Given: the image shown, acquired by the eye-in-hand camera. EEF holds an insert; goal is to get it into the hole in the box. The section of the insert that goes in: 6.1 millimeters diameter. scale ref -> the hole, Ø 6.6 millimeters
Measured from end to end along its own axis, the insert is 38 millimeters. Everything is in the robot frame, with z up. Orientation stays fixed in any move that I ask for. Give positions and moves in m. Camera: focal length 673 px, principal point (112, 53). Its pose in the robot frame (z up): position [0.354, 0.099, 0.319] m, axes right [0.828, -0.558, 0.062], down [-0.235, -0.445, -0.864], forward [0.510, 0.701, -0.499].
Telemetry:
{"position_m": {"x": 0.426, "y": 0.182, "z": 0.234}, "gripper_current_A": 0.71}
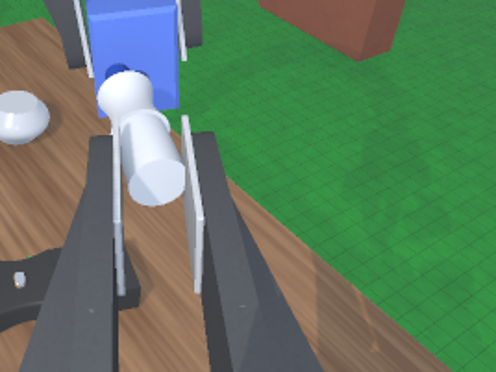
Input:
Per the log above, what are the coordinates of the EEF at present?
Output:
{"x": 0.426, "y": 0.182, "z": 0.234}
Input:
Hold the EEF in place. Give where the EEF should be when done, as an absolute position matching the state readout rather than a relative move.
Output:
{"x": 0.426, "y": 0.182, "z": 0.234}
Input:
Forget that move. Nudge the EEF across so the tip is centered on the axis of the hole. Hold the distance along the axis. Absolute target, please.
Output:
{"x": 0.431, "y": 0.180, "z": 0.231}
